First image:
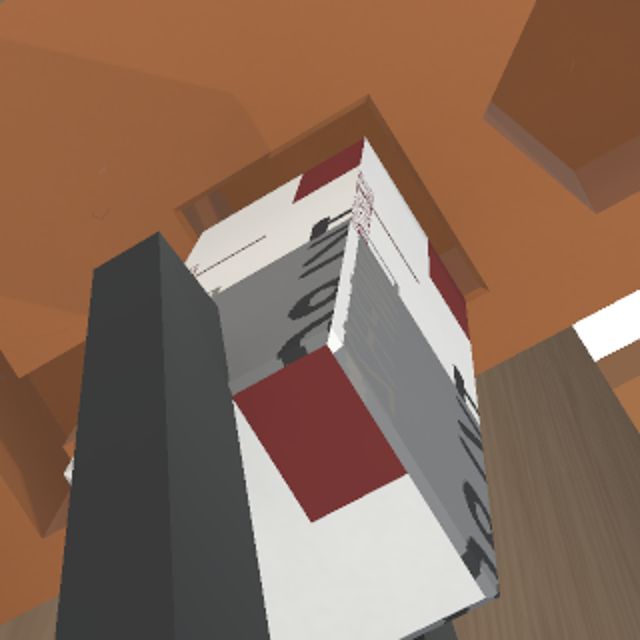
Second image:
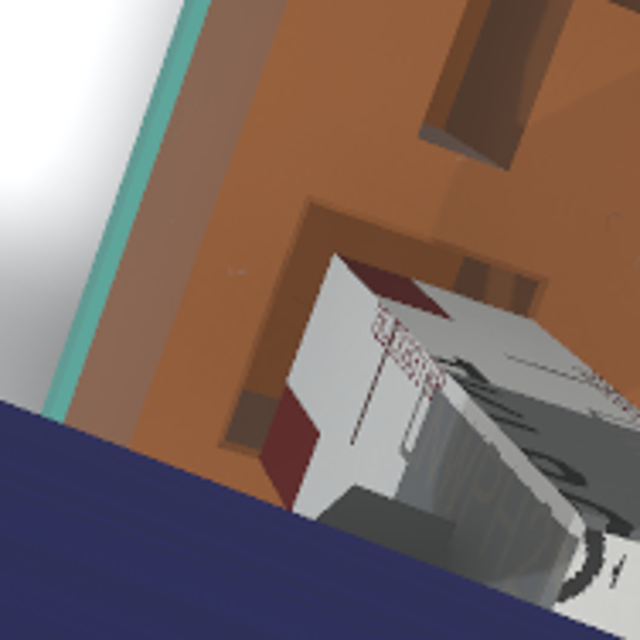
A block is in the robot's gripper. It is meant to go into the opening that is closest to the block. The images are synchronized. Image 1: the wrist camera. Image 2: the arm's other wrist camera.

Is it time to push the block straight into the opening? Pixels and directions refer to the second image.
Yes. It's lined up and straight, so guide it straight in.
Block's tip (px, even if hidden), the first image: (332, 263)
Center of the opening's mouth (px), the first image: (328, 249)
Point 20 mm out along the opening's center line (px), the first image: (317, 298)
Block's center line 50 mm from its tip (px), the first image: (299, 425)
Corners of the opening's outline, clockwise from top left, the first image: (180, 212), (366, 102), (480, 288), (292, 390)
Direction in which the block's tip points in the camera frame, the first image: [0.20, -0.20, 0.96]
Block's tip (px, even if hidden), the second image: (395, 386)
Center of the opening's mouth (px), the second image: (385, 361)
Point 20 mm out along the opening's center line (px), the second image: (438, 422)
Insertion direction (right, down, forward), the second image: [-0.33, -0.29, 0.90]
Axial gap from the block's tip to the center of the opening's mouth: 6.6 mm
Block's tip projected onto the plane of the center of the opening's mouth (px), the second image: (379, 367)
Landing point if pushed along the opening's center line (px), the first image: (335, 249)

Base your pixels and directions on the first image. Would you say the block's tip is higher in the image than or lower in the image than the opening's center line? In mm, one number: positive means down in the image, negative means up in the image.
-0.1
